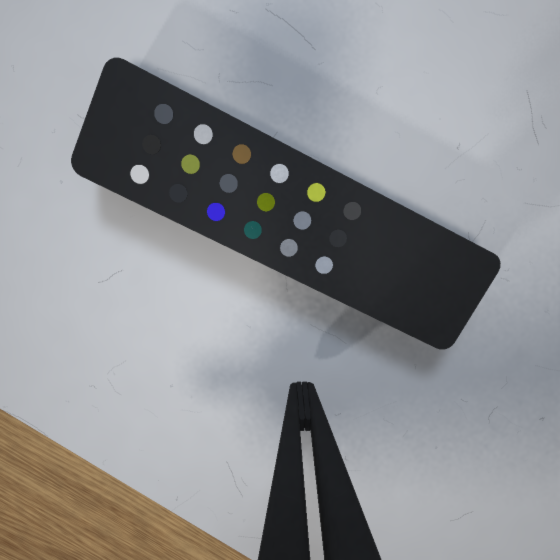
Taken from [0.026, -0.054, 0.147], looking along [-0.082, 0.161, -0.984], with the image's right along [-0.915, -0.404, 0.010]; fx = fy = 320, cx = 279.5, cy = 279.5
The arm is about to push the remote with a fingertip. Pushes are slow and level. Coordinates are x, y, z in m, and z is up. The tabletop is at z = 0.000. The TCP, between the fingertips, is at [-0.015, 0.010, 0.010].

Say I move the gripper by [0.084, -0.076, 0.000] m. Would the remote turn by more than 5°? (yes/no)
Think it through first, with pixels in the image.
The push goes from [301, 387] to [190, 150].
In the image, it goes mostly up.
The center of mass is at [292, 216].
The push's line passes left of the center of mass.
Pushing up, left of the center of mass, turns it clockwise.
Answer: yes

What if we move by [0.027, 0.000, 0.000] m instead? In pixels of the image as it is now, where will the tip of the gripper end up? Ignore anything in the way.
[247, 365]
